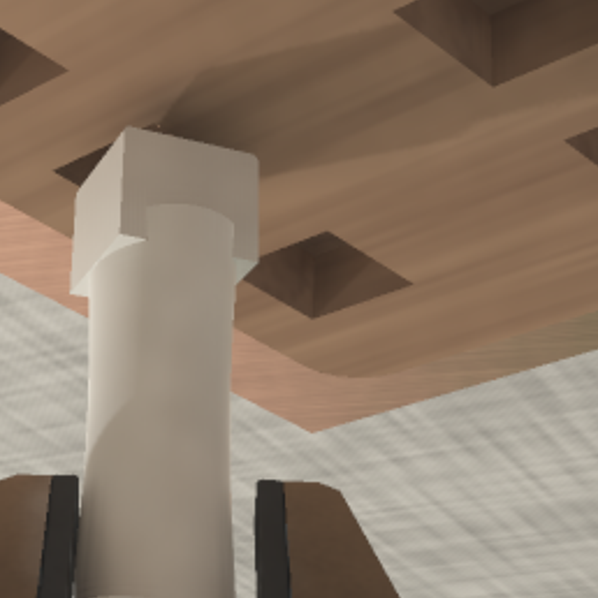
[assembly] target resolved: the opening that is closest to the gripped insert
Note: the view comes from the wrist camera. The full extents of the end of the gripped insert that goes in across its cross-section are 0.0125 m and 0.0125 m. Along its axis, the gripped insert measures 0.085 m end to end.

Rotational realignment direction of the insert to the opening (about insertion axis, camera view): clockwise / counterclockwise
clockwise
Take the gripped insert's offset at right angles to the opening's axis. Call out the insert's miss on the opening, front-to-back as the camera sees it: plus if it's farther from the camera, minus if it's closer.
-6.7 mm
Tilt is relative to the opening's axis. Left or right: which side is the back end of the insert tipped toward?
Right
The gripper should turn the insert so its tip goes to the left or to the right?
So the tip goes to the right.
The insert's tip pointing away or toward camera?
toward
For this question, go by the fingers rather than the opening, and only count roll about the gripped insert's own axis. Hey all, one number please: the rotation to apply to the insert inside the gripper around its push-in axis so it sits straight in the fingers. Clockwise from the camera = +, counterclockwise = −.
-21°
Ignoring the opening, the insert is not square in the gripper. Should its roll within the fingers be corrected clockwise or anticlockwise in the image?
Anticlockwise
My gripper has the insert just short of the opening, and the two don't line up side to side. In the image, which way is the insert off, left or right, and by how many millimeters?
Right, 1.0 mm
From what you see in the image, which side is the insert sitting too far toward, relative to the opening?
The right
